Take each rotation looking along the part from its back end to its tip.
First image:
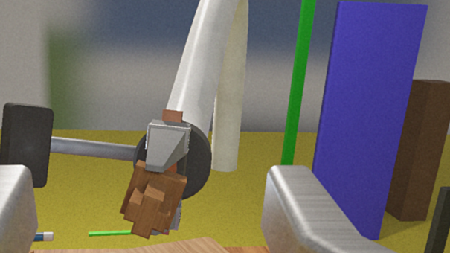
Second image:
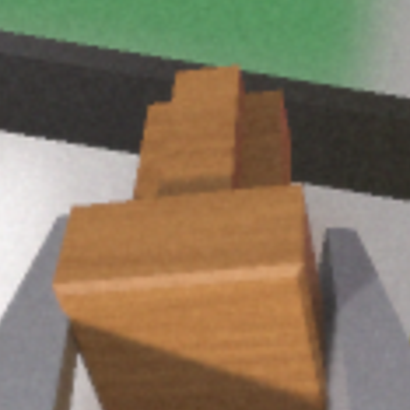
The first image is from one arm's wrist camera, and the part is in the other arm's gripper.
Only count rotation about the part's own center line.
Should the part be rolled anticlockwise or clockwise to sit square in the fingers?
Clockwise
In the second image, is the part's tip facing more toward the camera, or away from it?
Away
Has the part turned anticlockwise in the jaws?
Yes
